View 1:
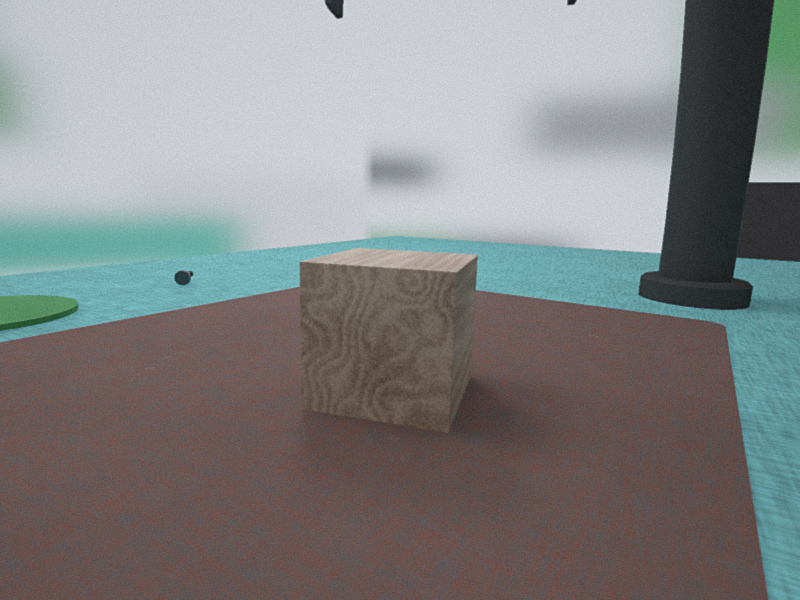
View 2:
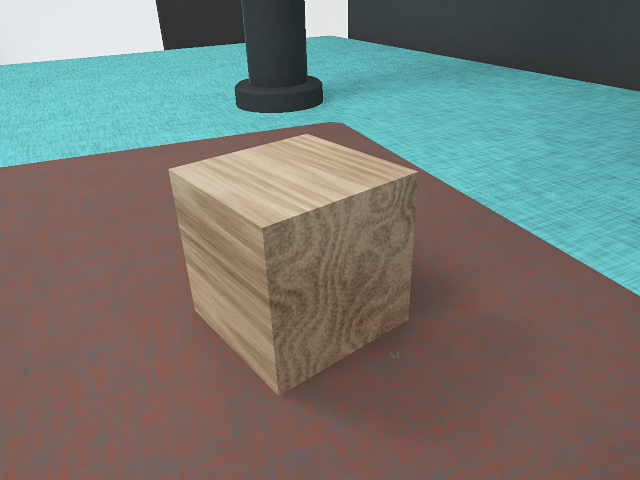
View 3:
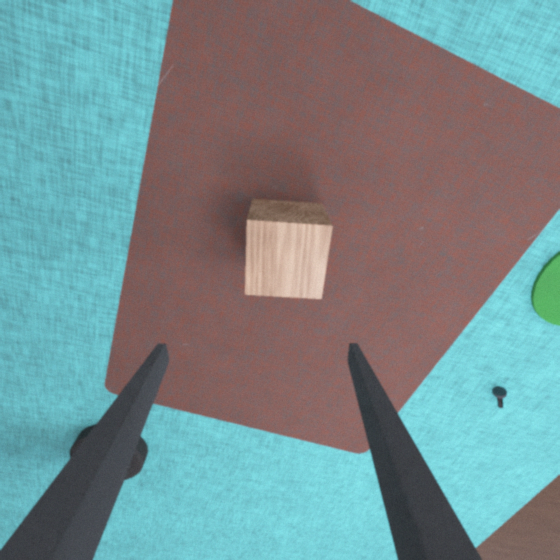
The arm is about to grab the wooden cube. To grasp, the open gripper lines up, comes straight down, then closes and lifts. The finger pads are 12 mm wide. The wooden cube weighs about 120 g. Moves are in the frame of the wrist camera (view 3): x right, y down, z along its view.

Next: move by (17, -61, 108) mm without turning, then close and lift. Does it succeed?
Yes.

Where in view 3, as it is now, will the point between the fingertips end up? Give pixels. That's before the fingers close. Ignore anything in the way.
(288, 246)
